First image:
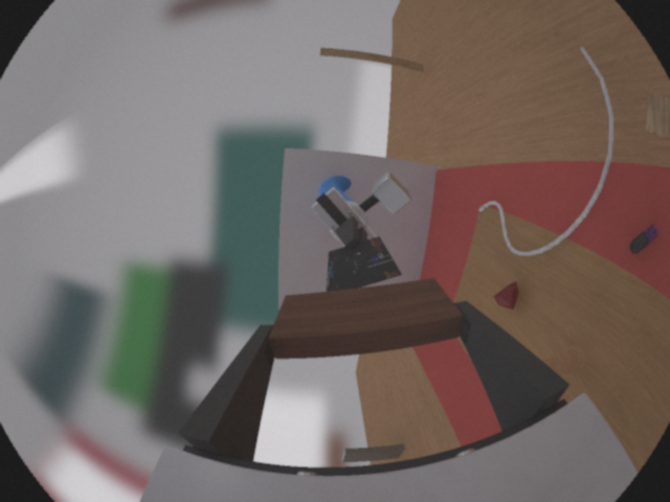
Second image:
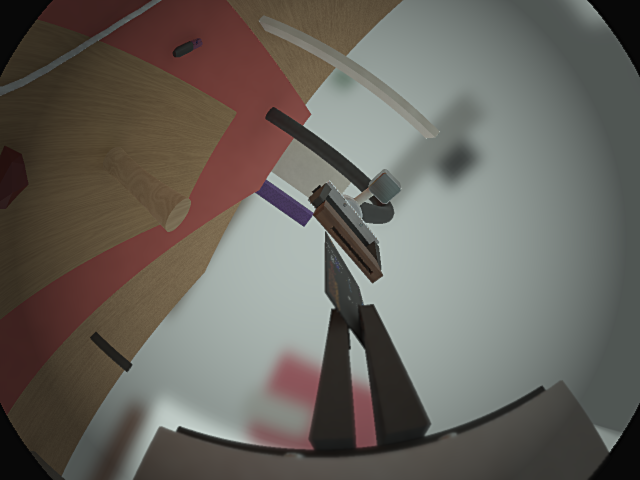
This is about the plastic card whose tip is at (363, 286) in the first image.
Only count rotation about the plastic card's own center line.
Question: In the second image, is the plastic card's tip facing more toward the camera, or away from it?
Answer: Away
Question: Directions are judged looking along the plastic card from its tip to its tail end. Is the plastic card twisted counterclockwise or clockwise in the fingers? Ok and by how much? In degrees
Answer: Clockwise, 23°
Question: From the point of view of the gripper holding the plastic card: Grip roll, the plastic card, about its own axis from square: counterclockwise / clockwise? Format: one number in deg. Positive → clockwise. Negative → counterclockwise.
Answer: -23
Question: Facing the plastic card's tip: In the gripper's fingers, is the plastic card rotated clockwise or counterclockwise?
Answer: Clockwise
